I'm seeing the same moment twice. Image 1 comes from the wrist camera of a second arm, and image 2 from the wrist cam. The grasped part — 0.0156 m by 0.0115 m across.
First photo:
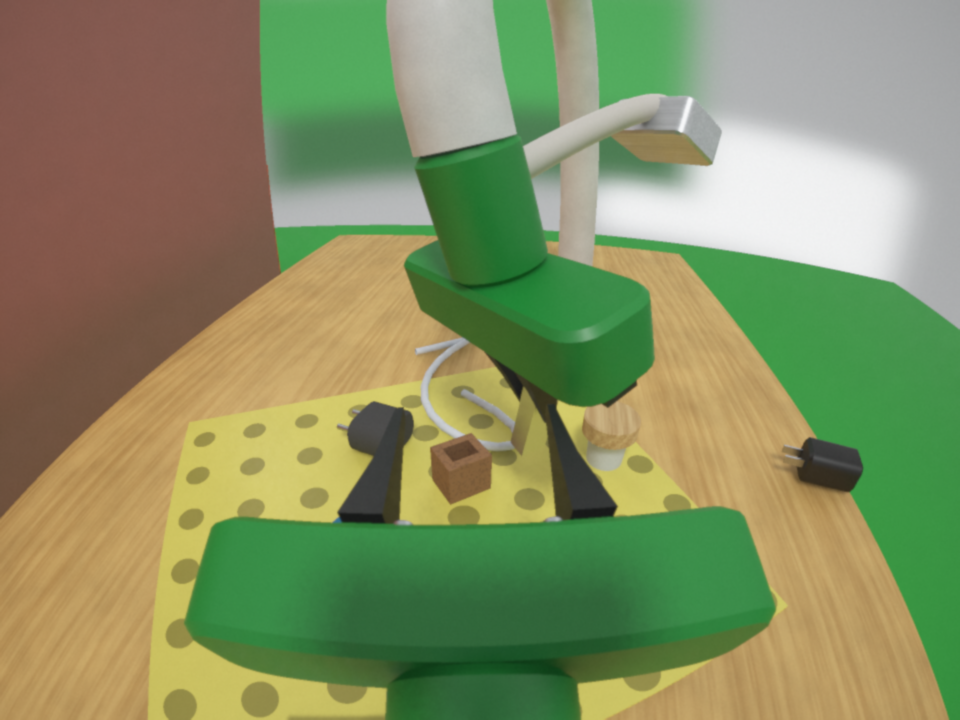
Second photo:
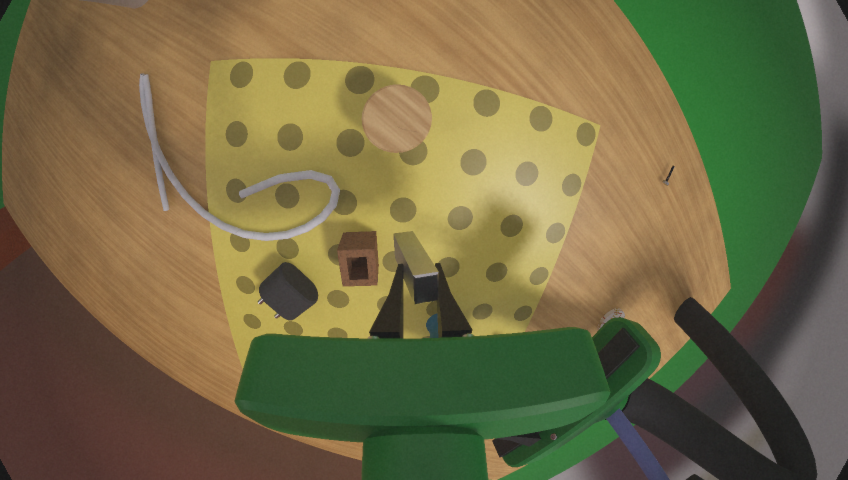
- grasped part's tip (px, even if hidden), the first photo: [527, 445]
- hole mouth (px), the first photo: [460, 450]
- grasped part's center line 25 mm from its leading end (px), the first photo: [535, 413]
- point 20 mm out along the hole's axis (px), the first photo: [460, 424]
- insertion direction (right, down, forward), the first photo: [-0.01, 0.86, 0.51]
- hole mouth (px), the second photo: [357, 268]
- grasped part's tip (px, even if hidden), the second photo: [403, 243]
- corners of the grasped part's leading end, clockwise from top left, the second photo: [394, 233], [411, 231], [411, 253], [395, 255]
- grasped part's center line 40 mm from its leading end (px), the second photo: [421, 278]
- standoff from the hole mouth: 15.7 mm
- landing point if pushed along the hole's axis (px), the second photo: [402, 232]
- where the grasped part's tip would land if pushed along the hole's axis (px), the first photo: [525, 466]

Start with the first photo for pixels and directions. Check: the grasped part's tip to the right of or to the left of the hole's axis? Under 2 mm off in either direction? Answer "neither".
right

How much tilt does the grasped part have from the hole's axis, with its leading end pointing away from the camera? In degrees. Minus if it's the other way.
7.5

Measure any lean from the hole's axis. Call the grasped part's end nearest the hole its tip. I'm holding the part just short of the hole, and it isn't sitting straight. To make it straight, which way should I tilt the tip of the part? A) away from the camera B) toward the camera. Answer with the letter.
B

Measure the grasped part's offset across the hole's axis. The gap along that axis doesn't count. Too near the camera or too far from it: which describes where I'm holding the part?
Too near the camera.

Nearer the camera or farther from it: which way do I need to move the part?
Farther from it.

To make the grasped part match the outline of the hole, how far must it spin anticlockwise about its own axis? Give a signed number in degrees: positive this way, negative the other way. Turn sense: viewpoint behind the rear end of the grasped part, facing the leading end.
-1.0
